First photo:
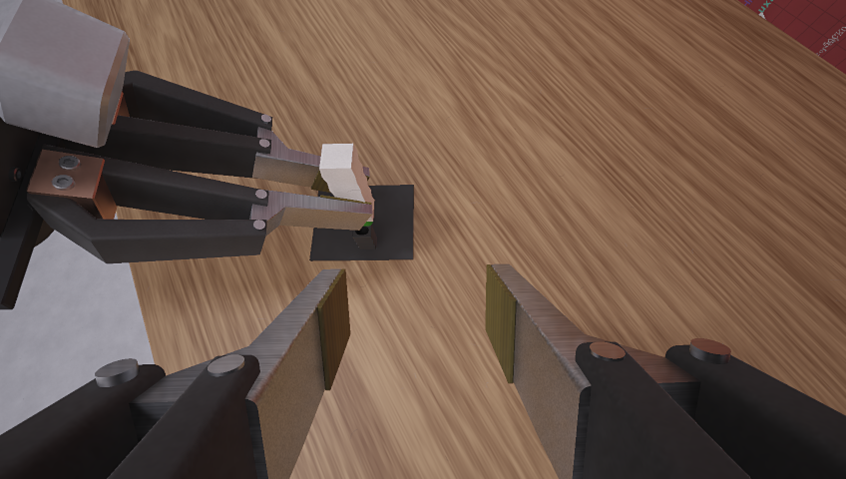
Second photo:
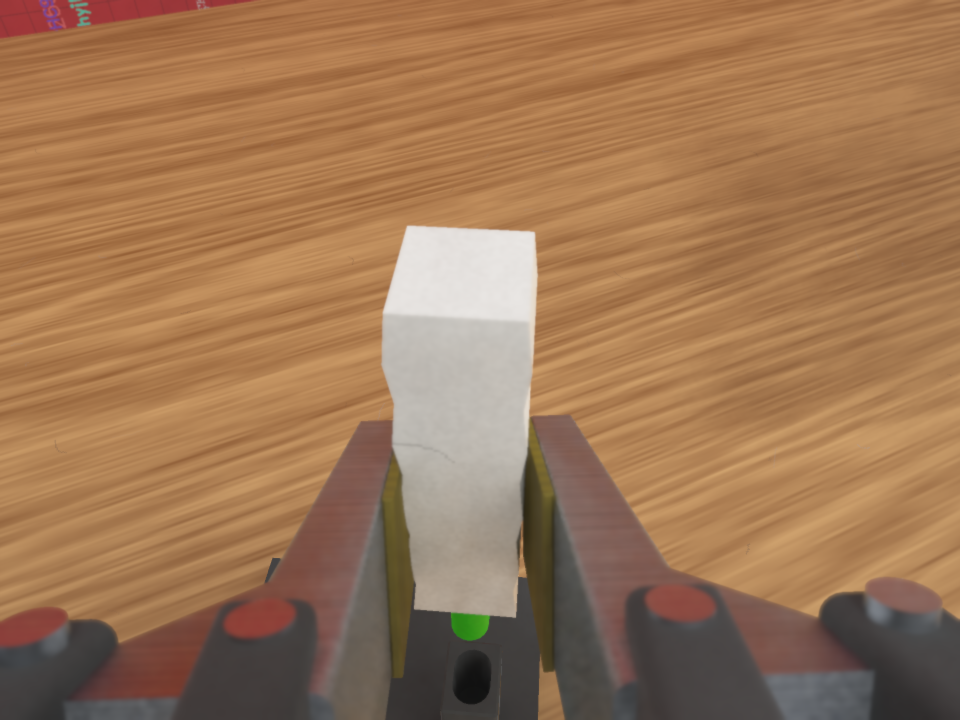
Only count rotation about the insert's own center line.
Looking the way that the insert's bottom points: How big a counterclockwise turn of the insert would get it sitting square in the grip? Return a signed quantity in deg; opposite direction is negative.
7
